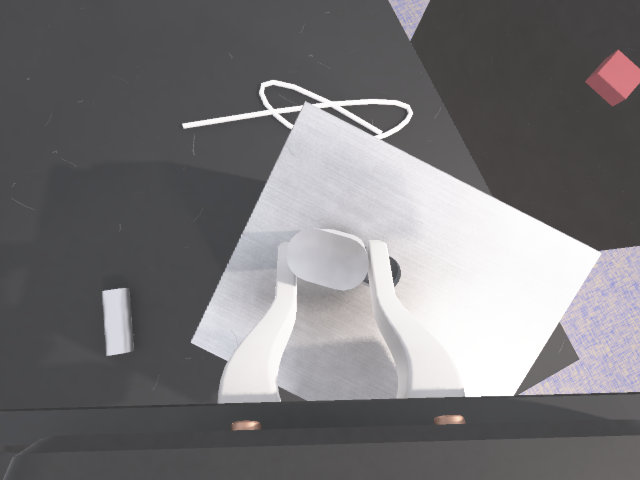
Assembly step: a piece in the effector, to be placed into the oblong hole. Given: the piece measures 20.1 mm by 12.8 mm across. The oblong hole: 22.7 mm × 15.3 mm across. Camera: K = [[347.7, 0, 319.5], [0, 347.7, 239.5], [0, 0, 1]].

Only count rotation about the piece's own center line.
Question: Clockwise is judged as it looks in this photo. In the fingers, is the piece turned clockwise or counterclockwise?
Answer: Clockwise
